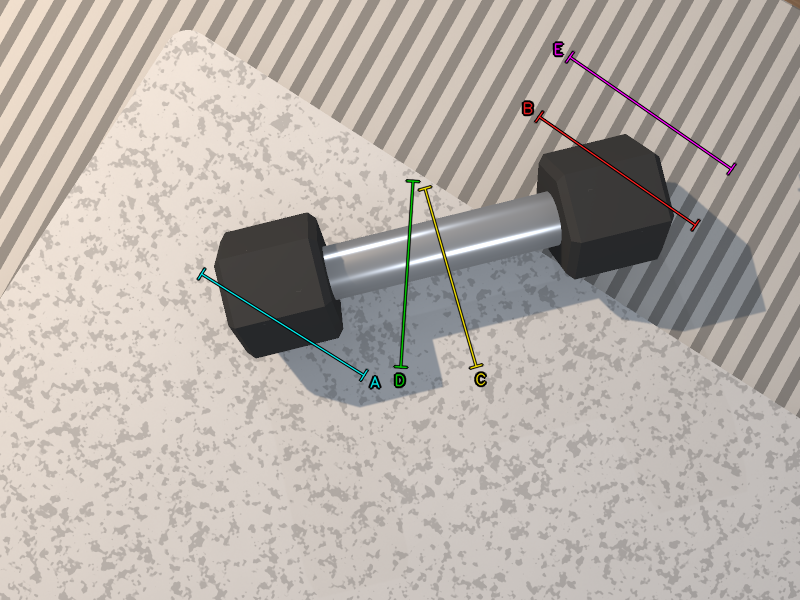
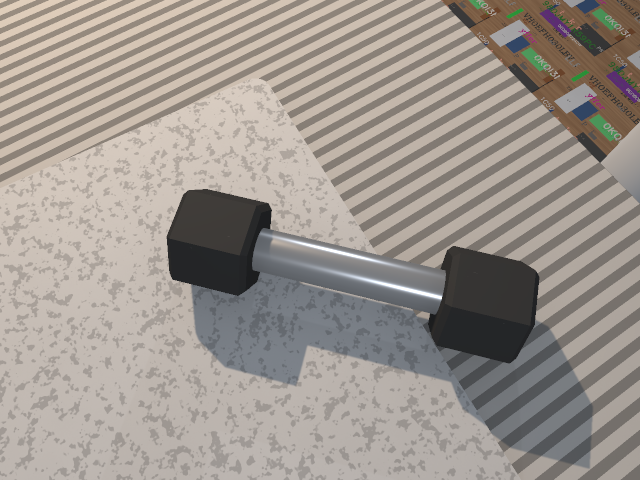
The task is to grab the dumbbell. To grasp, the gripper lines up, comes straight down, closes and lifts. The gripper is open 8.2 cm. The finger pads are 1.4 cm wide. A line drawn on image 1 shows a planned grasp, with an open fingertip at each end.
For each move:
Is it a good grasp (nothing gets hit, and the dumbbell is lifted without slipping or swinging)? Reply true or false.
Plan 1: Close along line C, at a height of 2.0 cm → true
